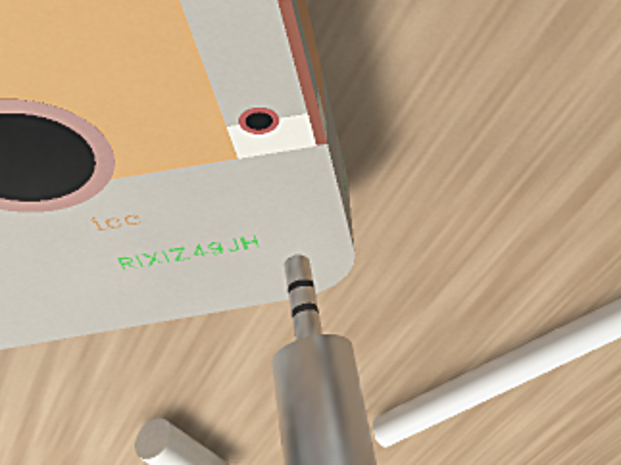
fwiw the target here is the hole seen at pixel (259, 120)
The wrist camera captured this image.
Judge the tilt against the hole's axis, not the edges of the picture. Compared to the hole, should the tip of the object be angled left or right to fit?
Right.
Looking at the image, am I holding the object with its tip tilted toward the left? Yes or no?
Yes
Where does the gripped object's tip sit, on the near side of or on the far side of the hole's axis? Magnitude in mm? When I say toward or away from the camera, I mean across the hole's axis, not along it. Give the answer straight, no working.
Far side, 11.4 mm
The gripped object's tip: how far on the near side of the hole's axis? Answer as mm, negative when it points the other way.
-11.4
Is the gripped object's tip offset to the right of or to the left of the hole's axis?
Right
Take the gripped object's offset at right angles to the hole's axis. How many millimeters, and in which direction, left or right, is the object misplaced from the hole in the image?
4.7 mm, right
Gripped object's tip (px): [296, 259]
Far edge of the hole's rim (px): [259, 130]
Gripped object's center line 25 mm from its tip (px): [327, 445]
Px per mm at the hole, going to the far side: 4.8
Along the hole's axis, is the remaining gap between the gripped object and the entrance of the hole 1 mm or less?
No
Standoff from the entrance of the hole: 15.2 mm
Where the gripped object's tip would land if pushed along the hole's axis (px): [293, 171]
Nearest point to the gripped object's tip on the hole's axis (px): [258, 211]
